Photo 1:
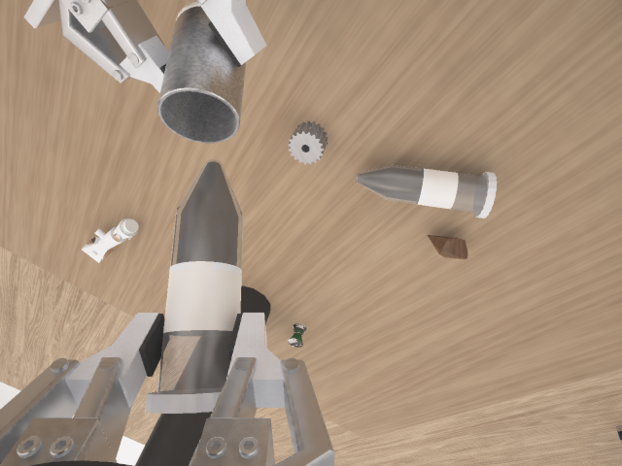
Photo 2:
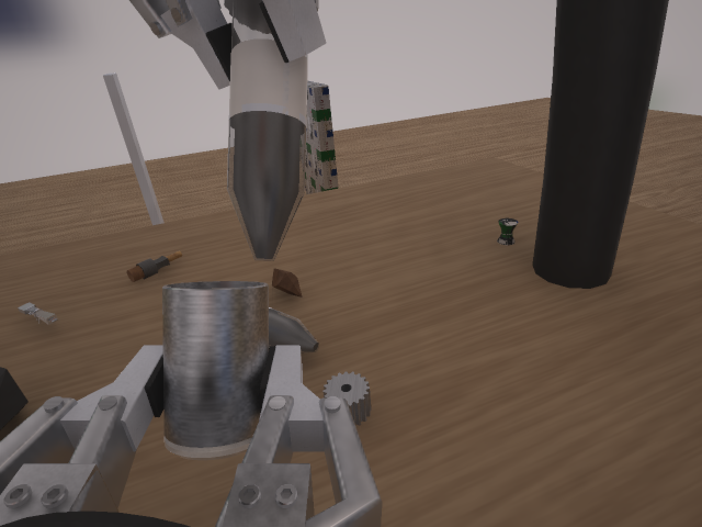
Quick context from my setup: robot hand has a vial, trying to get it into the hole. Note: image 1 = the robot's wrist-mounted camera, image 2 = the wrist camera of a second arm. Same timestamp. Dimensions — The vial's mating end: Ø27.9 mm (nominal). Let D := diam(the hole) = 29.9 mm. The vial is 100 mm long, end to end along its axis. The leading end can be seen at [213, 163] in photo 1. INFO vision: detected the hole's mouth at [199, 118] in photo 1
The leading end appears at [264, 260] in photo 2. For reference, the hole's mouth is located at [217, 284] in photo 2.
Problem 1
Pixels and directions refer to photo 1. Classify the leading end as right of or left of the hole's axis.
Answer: Right
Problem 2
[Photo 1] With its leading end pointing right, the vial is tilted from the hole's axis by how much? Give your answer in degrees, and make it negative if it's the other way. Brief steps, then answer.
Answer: Leading end at [213, 163]
50 mm back along its center line: [206, 271]
If it were straight, that would be at [200, 269]
The difference has a component of 6.7 px right
At about 2.59 px/mm, that's 6.7 / 2.59 = 2.6 mm
Its rear end leans asin(2.6 / 50) = 3° that way, so its leading end points left
So: -3
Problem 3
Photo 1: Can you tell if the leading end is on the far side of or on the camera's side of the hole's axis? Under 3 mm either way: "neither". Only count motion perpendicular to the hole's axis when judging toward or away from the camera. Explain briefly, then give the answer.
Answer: Photo 1: leading end at [213, 163], hole at [199, 118]
Photo 2: leading end at [264, 260], hole at [217, 284]
Let g be the gap along the axis, d the offset away from photo 1's camera, and s the offset to the right in photo 1
s ≈ 8.3 mm
In photo 1 it looks 17.6 mm out along the axis: 0.78 g + 0.63 d - 0.02 s = 17.6
In photo 2 it looks 16.4 mm across the axis (right is positive): 0.97 d - 0.25 s = 16.4
Solving: g = 7.4 mm, d = 19.0 mm
So: Far side
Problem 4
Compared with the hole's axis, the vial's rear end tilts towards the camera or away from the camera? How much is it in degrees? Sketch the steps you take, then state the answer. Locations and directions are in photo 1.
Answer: Leading end at [213, 163]
50 mm back along its center line: [206, 271]
If it were straight, that would be at [200, 269]
The difference has a component of 2.1 px away from the camera
At about 0.75 px/mm, that's 2.1 / 0.75 = 2.8 mm
Its rear end leans asin(2.8 / 50) = 3° that way, so its leading end points towards the camera
So: Away, 3°
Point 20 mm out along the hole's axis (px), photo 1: [193, 159]
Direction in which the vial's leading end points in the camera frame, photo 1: [-0.03, -0.94, 0.34]
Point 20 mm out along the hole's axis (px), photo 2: [216, 222]
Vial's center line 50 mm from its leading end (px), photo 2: [268, 125]
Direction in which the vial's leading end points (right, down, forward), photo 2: [-0.02, 1.00, -0.05]
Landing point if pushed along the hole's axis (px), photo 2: [264, 280]
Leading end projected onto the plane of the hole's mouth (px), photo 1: [215, 150]
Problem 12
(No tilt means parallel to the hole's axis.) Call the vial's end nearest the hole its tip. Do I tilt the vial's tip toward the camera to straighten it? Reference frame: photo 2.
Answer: No.
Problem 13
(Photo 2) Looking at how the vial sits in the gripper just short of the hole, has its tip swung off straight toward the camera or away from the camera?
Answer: Its tip has swung 4° toward the camera.
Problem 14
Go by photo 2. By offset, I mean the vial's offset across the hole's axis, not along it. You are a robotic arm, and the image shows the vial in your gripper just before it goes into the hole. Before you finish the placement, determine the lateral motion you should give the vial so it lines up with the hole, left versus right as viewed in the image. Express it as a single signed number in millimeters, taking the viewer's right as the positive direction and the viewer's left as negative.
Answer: -15.7 mm
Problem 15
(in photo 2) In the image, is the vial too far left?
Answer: No
